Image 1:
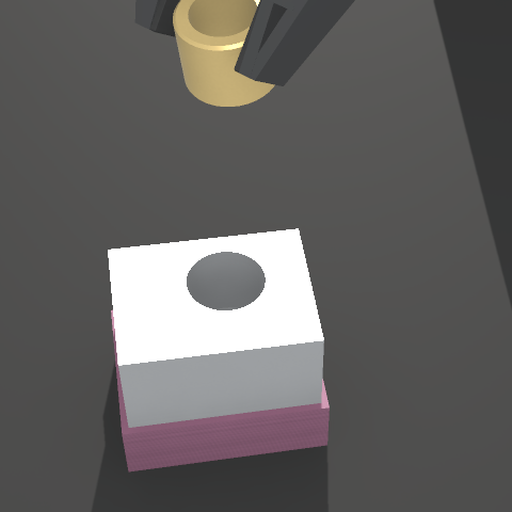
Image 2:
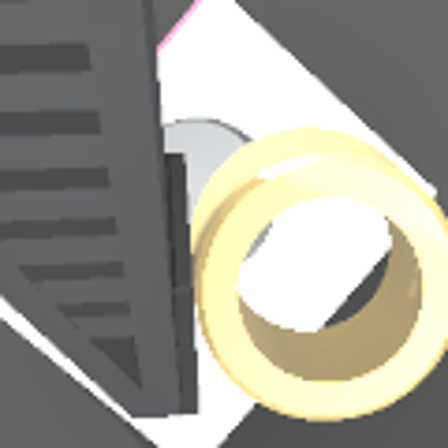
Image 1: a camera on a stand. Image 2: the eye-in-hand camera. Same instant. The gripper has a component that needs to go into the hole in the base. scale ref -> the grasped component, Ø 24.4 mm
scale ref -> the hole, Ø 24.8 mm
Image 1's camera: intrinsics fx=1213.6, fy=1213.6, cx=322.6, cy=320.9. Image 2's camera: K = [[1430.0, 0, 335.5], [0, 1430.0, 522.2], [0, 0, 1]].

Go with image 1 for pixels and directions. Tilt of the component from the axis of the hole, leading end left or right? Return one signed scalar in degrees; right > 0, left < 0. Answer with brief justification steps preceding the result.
Leading end at (232, 71)
10 mm back along its center line: (227, 42)
If it were straight, that would be at (231, 39)
The difference has a component of 3.6 px left
At about 4.07 px/mm, that's 3.6 / 4.07 = 0.9 mm
Its back end leans asin(0.9 / 10) = 5° that way, so its leading end points right
Answer: 5
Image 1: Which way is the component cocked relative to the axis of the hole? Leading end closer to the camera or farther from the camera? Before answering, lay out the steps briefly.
Leading end at (232, 71)
10 mm back along its center line: (227, 42)
If it were straight, that would be at (231, 39)
The difference has a component of 2.5 px closer to the camera
At about 2.51 px/mm, that's 2.5 / 2.51 = 1.0 mm
Its back end leans asin(1.0 / 10) = 6° that way, so its leading end points farther from the camera
Answer: farther
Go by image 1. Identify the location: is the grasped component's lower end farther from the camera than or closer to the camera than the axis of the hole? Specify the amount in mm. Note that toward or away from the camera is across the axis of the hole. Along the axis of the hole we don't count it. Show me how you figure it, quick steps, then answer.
Leading end at (232, 71), hole at (225, 280)
Gap along the axis ≈ 87.6 mm
Pushed straight in, it lands at (240, 298)
Its miss has a component of 18.9 px closer to the camera
Scale that way ≈ 2.42 px/mm
Offset = 18.9 / 2.42 = 7.8 mm
Answer: 7.8 mm closer
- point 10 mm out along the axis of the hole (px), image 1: (224, 258)
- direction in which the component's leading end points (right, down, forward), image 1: [0.05, 0.56, 0.83]
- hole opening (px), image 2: (200, 197)
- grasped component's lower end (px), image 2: (308, 249)
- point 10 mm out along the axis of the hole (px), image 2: (202, 199)
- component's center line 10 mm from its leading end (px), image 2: (319, 270)
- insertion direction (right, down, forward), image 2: [-0.12, -0.25, 0.96]
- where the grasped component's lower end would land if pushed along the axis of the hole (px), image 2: (253, 214)
